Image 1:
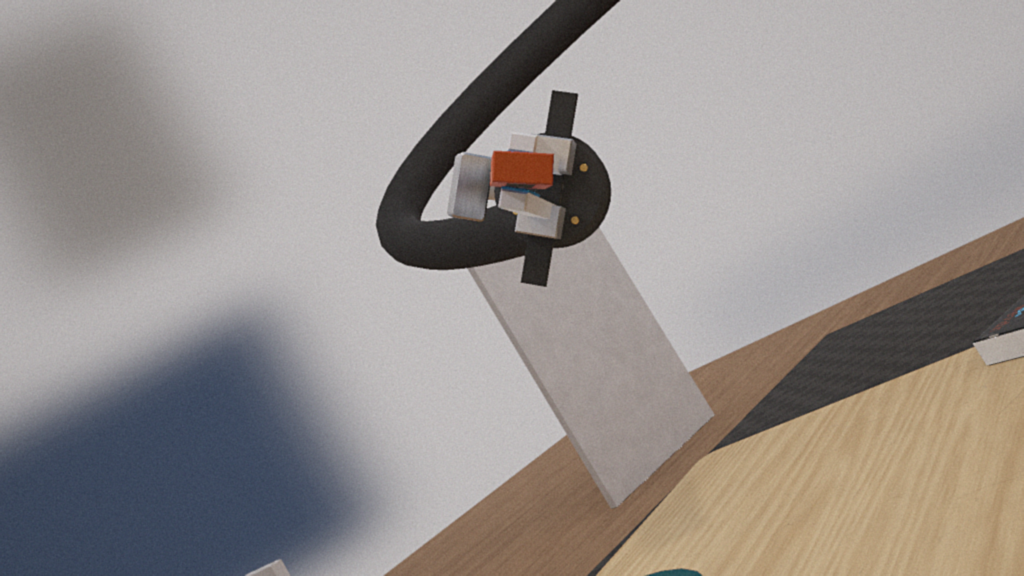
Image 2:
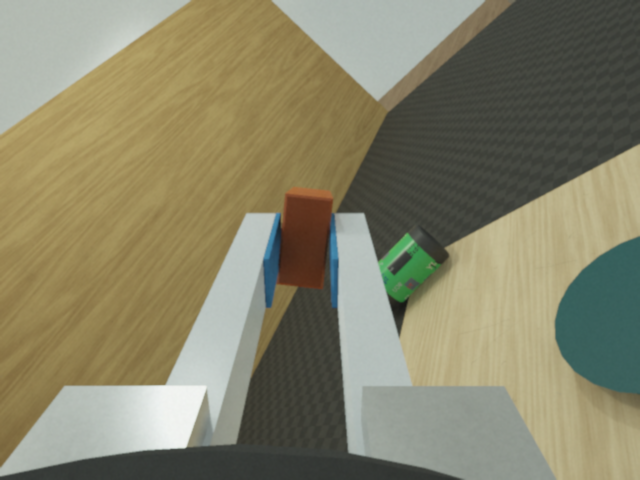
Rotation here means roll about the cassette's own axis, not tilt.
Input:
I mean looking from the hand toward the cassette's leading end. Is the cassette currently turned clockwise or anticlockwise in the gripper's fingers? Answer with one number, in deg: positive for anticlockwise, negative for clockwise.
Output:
-6
